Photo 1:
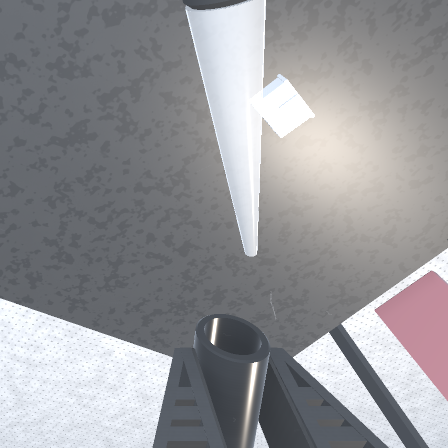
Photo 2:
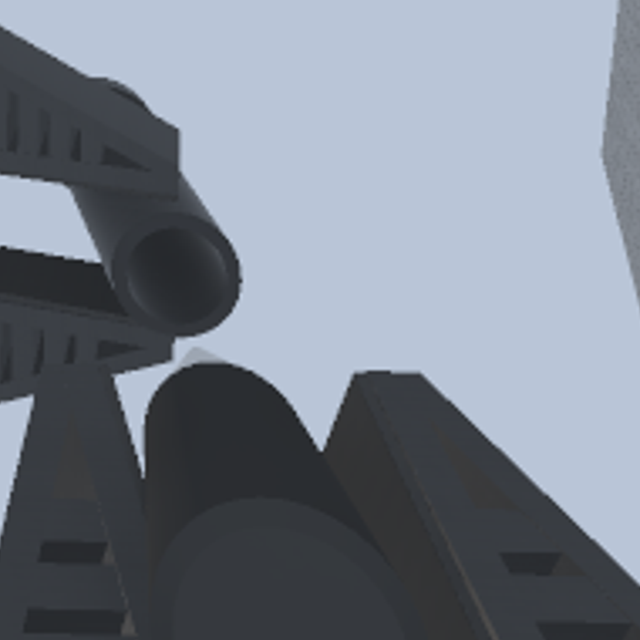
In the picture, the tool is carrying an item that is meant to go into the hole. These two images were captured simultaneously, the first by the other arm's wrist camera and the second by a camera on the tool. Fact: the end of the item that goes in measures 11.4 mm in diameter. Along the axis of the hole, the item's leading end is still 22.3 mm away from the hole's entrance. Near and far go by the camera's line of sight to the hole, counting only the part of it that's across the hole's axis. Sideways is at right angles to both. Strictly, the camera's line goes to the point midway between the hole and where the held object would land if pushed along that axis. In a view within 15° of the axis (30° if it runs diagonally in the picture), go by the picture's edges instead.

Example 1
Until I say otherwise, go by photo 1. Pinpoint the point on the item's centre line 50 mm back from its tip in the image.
(225, 8)
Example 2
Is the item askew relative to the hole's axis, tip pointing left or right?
Right
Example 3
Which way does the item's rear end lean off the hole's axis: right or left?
Left
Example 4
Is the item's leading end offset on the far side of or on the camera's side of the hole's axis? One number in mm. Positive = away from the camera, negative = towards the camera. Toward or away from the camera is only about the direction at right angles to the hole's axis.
-2.2
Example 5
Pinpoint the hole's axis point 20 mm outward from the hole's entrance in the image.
(243, 256)
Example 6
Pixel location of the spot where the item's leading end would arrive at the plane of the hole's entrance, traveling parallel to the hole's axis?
(237, 343)
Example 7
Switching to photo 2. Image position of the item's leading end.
(198, 358)
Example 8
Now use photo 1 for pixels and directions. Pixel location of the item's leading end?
(250, 252)
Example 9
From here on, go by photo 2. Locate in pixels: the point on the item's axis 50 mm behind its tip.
(224, 441)
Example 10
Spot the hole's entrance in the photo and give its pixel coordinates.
(176, 276)
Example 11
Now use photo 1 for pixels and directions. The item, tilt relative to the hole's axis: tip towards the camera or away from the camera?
Away
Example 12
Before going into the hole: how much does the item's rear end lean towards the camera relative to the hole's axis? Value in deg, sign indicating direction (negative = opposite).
17
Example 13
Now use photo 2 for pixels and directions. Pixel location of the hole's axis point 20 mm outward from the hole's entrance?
(217, 349)
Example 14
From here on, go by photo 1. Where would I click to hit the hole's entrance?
(232, 335)
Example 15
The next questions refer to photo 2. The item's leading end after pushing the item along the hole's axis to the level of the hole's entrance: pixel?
(155, 275)
